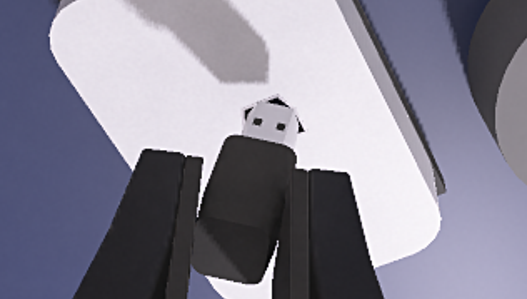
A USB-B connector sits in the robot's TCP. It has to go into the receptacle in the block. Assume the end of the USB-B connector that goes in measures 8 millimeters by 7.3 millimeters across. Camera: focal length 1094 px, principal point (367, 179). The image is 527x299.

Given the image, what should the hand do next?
Tilt the USB-B connector's rear end 10° to the right, pivoting on its tip. Roll it 34° anticlockwise, as seen from its rear end. Move the USB-B connector 4.2 mm away from the viewer. Then slide it straight in.
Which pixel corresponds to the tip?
(273, 123)
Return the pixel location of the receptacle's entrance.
(271, 122)
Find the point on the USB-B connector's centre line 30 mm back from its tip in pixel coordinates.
(230, 248)
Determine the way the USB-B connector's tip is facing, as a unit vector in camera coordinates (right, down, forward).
[0.12, -0.59, 0.80]
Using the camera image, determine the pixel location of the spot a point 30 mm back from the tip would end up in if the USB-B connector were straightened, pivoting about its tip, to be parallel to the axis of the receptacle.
(268, 247)
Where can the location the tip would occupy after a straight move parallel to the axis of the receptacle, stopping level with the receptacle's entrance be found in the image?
(274, 99)
